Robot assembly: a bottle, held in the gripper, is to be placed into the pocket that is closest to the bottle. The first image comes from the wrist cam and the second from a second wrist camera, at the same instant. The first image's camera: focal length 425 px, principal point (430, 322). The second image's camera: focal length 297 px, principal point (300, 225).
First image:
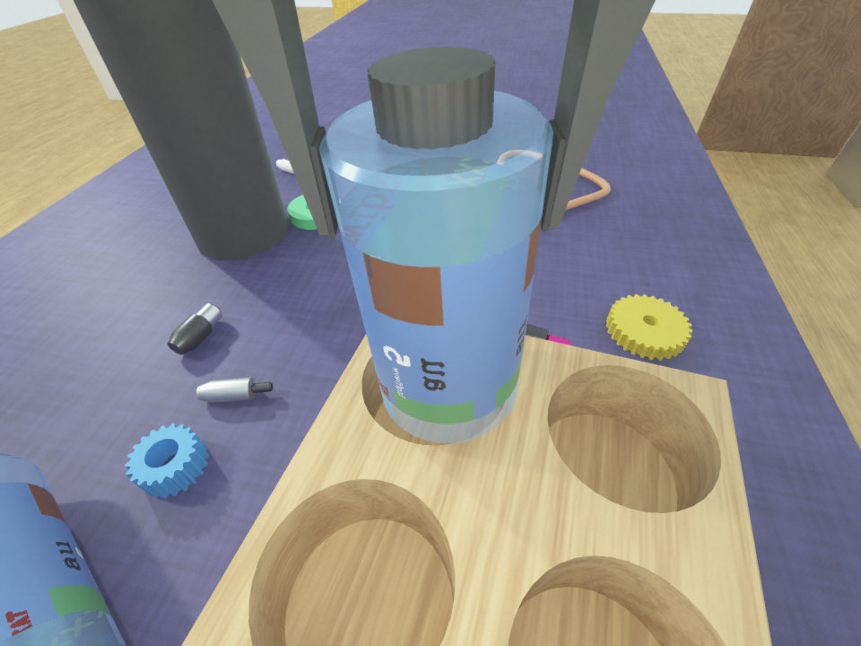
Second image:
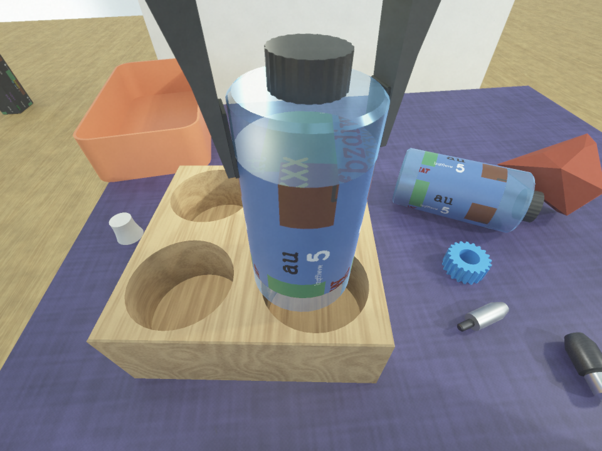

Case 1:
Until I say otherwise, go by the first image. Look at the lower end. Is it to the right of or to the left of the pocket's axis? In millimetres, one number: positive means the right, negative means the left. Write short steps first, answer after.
Lower end at (448, 384), pocket at (434, 378)
Gap along the axis ≈ 4.4 mm
Pushed straight in, it lands at (448, 391)
Its miss has a component of 14.2 px to the right
Scale that way ≈ 2.43 px/mm
Offset = 14.2 / 2.43 = 5.8 mm
=> 5.8

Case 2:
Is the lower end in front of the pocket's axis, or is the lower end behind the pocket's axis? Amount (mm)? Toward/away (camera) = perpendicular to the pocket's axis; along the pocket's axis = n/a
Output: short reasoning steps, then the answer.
The first image: lower end at (448, 384), pocket at (434, 378)
The second image: lower end at (301, 270), pocket at (314, 281)
Let g be the gap along the axis, d the offset away from the first image's camera, and s the offset to the right in the first image
s ≈ 5.8 mm
In the first image it looks -2.6 mm out along the axis: 0.59 g + 0.8 d - 0.02 s = -2.6
In the second image it looks 5.8 mm out along the axis: 0.55 g - 0.79 d - 0.28 s = 5.8
Solving: g = 4.4 mm, d = -6.3 mm
=> In front, 6.3 mm

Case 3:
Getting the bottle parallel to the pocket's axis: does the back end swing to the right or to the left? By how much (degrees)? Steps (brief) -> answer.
Lower end at (448, 384)
50 mm back along its center line: (443, 290)
If it were straight, that would be at (450, 290)
The difference has a component of 6.7 px to the left
At about 3.19 px/mm, that's 6.7 / 3.19 = 2.1 mm
Its back end leans asin(2.1 / 50) = 2° that way, so its lower end points to the right
=> Right, 2°
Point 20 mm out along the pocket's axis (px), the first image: (433, 347)
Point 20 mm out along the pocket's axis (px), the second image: (315, 259)
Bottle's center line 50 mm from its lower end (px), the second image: (303, 204)
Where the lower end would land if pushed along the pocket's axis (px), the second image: (301, 274)
